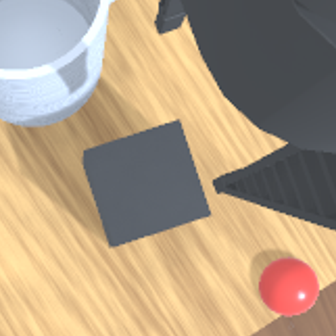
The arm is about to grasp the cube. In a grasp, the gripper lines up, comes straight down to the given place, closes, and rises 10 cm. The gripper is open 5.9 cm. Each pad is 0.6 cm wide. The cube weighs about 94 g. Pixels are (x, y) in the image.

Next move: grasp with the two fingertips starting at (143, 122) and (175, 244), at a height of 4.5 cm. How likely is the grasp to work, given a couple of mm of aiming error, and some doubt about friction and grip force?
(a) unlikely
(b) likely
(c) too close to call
c
